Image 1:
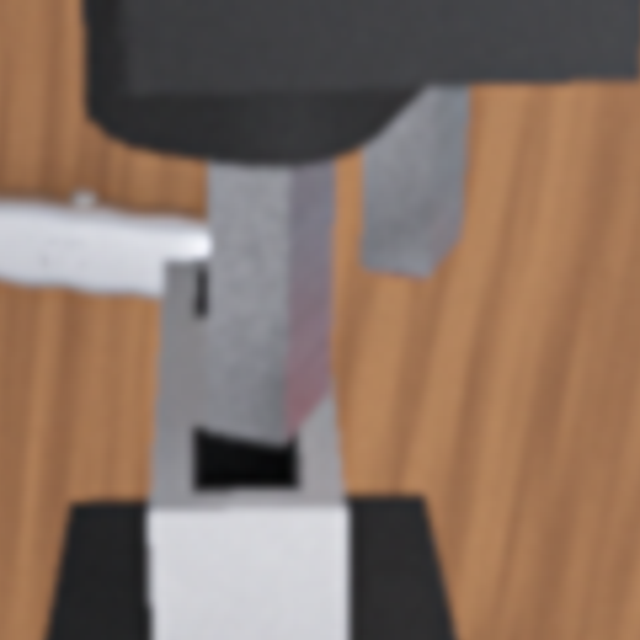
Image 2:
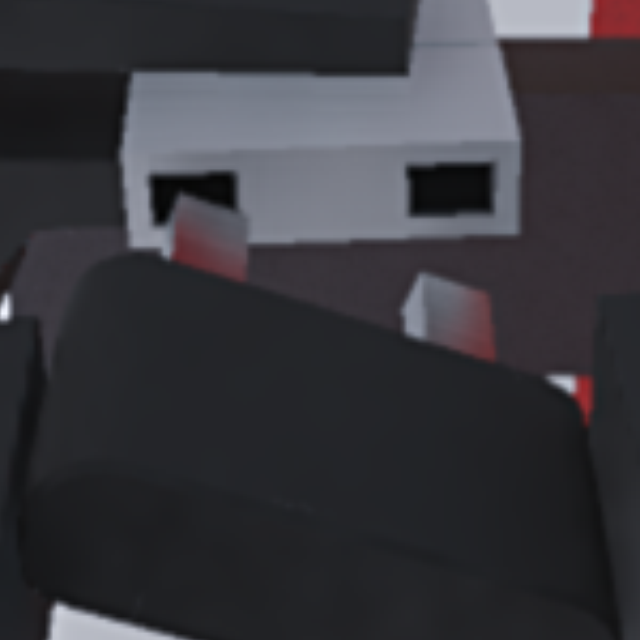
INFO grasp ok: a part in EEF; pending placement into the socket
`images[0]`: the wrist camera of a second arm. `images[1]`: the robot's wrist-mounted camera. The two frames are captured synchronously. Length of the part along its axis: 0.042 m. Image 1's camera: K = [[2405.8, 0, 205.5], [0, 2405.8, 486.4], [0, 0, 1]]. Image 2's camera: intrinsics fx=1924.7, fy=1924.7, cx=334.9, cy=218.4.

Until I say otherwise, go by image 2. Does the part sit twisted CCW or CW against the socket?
It sits twisted 22.6° CW.

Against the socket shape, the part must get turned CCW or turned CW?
CCW

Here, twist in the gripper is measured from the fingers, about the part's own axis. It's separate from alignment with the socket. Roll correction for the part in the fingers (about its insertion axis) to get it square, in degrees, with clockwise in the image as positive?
-22.6°

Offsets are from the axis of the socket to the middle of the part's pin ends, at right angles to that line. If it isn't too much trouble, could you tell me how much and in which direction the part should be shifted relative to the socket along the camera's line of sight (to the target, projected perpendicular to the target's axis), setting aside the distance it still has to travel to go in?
5.5 mm toward the camera

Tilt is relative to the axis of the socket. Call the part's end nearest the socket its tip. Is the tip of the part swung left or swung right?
It's swung right.

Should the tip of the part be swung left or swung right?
It should be swung left.
